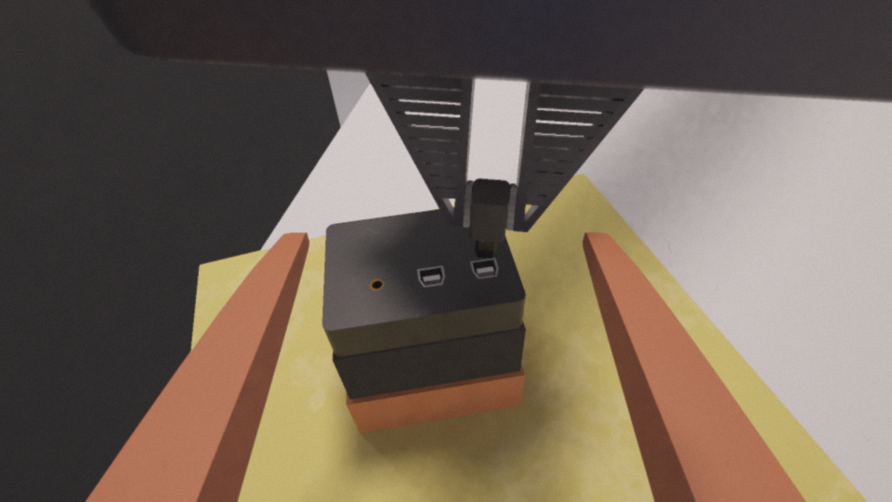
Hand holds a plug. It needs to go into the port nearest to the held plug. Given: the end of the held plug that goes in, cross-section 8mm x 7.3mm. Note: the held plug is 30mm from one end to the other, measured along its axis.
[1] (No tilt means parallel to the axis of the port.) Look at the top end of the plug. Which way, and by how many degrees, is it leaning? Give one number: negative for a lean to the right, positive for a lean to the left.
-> -3°

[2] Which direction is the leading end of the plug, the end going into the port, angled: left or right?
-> left

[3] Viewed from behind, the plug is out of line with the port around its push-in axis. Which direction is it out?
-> Clockwise

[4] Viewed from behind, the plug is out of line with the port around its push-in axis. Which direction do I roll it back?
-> Counterclockwise

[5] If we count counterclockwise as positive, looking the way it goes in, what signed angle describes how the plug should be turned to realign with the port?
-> 16°

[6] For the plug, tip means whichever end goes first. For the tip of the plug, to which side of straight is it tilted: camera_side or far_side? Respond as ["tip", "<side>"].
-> ["tip", "far_side"]

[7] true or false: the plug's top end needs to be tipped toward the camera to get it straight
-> false
